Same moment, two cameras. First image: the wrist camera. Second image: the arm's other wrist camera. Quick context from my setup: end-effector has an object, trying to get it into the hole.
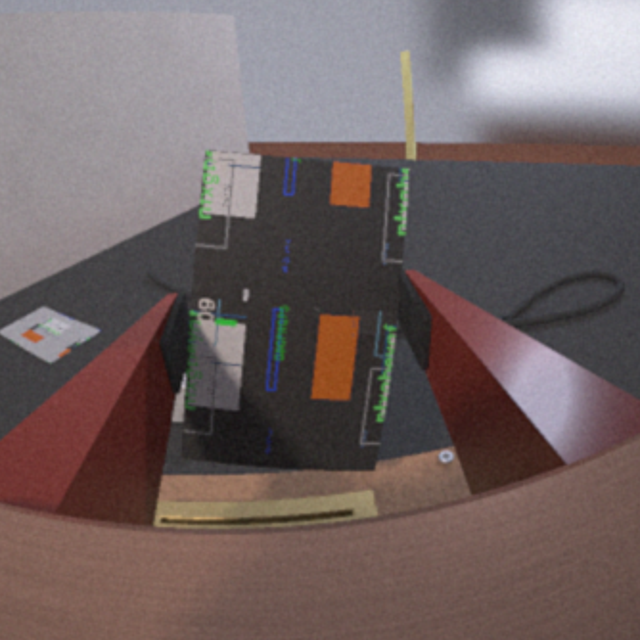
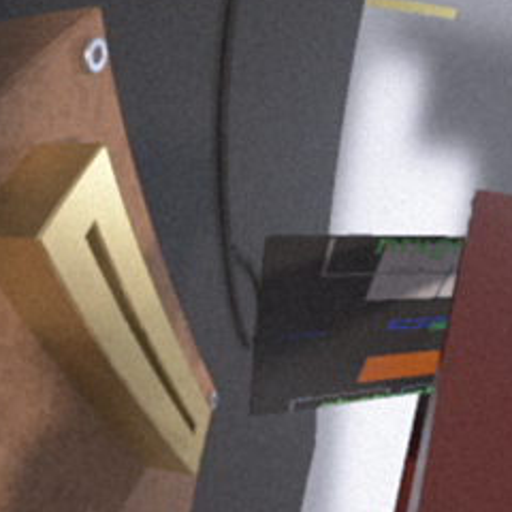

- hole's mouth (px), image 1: (254, 520)
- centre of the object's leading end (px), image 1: (278, 468)
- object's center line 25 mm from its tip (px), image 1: (287, 388)
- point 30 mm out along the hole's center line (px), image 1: (239, 457)
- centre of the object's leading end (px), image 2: (253, 348)
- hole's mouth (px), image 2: (153, 357)
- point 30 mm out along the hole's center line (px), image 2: (337, 381)
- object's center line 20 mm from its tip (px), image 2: (361, 338)
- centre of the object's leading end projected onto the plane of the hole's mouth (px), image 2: (182, 338)
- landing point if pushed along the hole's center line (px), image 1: (283, 495)
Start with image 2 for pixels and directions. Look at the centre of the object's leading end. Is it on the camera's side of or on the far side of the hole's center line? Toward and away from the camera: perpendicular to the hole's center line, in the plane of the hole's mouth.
far side
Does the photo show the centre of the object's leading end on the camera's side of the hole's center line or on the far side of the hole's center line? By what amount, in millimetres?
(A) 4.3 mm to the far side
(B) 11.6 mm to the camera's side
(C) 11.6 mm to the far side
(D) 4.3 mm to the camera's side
C
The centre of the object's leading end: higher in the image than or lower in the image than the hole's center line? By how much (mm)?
3.6 mm higher
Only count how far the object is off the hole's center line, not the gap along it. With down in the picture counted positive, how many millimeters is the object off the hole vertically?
-3.6 mm
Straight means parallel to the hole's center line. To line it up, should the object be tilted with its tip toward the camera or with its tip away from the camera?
Tilt it 20° with its tip away from the camera.
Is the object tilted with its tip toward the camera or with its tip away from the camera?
It's tilted 20° with its tip toward the camera.
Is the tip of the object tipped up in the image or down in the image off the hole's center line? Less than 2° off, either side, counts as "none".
down
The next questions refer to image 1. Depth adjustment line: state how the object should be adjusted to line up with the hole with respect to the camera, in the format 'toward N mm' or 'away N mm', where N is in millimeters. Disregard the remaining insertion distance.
toward 7.6 mm
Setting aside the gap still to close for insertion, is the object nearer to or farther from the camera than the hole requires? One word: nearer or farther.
farther
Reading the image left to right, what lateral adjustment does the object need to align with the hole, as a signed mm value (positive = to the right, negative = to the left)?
-9.5 mm
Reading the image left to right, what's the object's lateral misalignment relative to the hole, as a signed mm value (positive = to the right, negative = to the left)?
+9.5 mm
